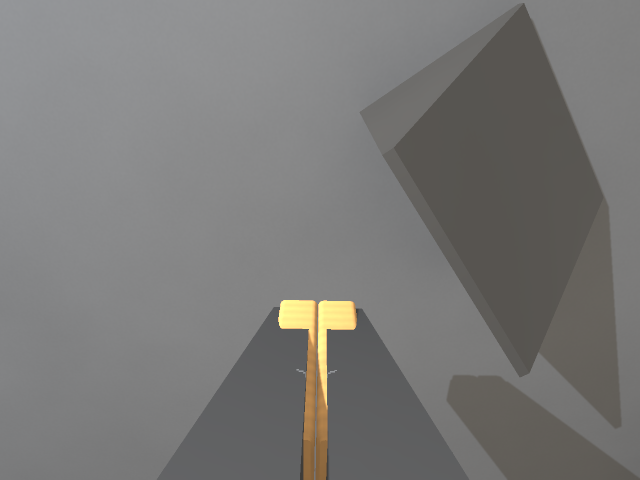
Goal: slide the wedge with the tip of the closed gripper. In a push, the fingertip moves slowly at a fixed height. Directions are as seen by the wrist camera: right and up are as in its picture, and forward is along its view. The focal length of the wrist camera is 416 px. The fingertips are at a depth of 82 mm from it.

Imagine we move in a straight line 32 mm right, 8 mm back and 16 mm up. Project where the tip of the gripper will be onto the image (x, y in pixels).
(497, 238)

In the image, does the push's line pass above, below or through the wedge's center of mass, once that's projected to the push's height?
Through it

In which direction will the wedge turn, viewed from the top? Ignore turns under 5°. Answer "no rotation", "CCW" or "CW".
no rotation

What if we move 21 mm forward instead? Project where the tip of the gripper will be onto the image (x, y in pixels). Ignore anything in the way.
(318, 305)
